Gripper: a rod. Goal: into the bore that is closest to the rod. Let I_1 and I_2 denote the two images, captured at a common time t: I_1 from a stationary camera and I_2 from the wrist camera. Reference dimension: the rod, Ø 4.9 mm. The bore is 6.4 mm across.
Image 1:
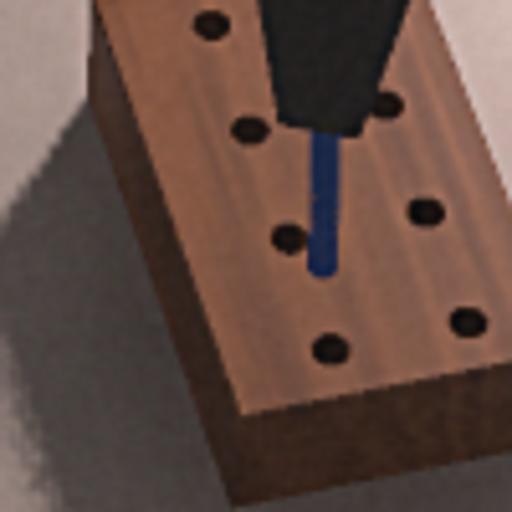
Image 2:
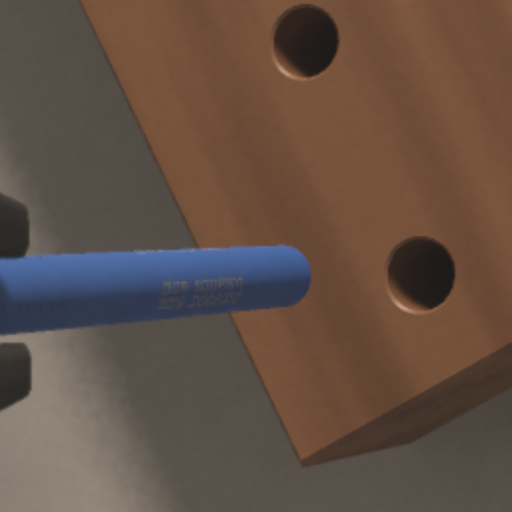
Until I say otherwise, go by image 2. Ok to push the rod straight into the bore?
Not yet. Swing the rod's tail end 3° toward the viewer, pivoting on its tip. Move the rod 2.9 mm toward the viewer. Then push it straight in.

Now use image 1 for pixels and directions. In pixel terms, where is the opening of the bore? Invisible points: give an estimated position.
(330, 349)

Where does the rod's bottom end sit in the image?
(323, 267)

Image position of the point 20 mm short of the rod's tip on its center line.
(324, 182)

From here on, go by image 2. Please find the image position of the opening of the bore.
(419, 275)

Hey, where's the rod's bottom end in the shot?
(283, 276)

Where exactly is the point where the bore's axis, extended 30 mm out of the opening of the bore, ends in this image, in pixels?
(249, 276)

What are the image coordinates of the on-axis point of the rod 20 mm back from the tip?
(125, 287)

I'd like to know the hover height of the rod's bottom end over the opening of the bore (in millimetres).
19.4 mm

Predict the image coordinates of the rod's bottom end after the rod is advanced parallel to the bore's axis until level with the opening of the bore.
(389, 275)

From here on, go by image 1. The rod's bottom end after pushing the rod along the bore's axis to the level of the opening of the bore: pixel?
(313, 346)

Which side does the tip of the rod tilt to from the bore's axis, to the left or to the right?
right
